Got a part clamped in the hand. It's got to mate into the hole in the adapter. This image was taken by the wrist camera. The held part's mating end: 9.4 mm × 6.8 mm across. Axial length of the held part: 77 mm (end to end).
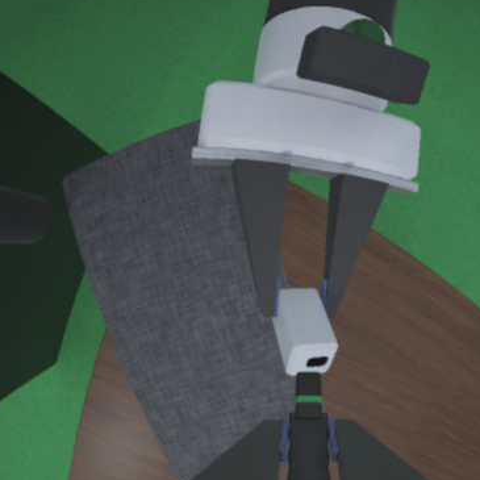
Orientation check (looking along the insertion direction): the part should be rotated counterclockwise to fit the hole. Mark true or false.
False
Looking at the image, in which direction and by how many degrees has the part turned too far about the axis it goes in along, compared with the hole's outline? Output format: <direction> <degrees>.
counterclockwise 11
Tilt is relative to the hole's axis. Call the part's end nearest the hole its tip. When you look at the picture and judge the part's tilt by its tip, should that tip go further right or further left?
The tip should go further left.
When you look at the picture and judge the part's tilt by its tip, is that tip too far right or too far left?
The tip is too far right.
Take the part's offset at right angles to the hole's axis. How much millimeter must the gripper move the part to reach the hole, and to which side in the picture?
5.7 mm to the right
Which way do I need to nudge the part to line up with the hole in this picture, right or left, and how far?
Right, 5.7 mm
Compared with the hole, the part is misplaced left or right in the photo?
Left
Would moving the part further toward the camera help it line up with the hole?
No
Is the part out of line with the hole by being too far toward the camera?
Yes
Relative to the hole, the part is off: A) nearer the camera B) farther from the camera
A
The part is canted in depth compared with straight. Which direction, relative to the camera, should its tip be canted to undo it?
Toward the camera
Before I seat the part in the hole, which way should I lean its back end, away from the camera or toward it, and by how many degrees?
Away from the camera, by 13 degrees.
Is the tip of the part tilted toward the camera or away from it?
away
